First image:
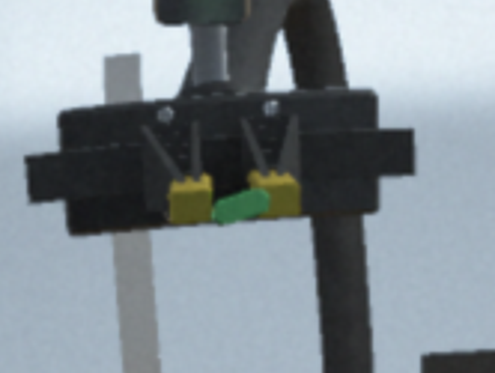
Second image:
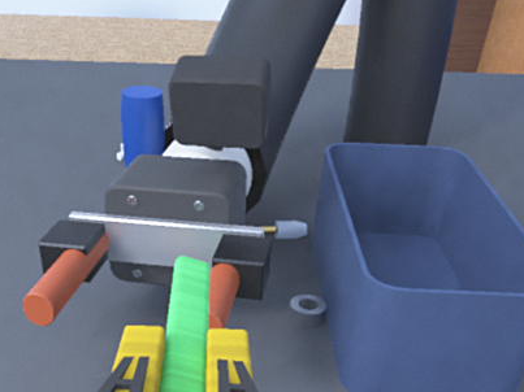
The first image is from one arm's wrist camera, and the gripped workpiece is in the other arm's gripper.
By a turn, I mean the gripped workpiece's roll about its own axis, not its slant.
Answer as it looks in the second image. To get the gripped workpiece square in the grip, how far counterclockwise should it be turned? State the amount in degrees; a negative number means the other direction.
15.0
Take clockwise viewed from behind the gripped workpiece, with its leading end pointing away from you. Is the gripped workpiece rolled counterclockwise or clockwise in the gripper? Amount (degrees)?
15.0° clockwise
